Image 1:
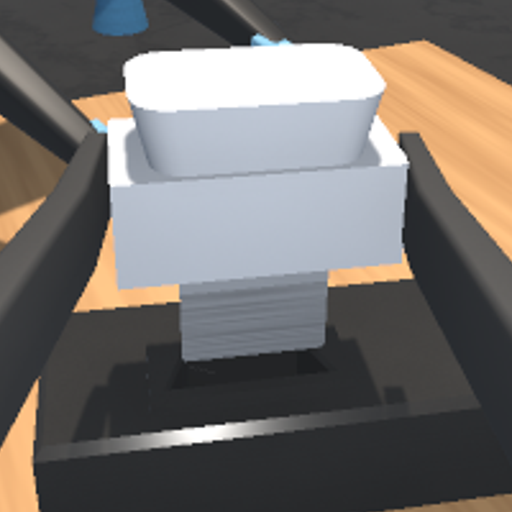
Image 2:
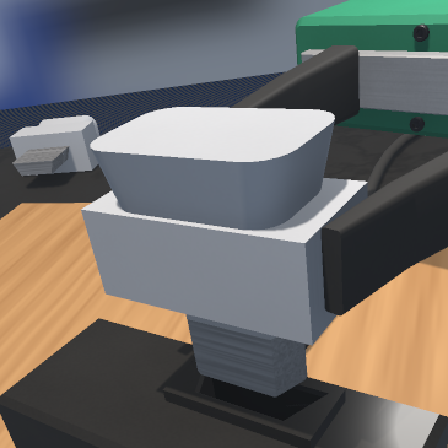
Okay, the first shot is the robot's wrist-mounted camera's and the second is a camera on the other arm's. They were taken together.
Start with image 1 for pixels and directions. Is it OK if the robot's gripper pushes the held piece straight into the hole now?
Yes. It's lined up and straight, so guide it straight in.
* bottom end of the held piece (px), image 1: [250, 341]
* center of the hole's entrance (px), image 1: [247, 359]
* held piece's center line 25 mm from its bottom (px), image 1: [251, 240]
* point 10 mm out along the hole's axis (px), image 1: [247, 321]
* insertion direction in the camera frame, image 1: [0.00, 0.90, 0.43]
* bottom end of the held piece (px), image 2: [245, 375]
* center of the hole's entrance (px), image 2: [250, 389]
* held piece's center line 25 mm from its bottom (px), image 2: [232, 288]
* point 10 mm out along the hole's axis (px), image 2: [246, 357]
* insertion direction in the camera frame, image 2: [0.15, 0.81, 0.56]
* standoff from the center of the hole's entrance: 0.44 cm
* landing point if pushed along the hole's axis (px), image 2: [247, 389]
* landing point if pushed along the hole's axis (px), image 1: [250, 358]
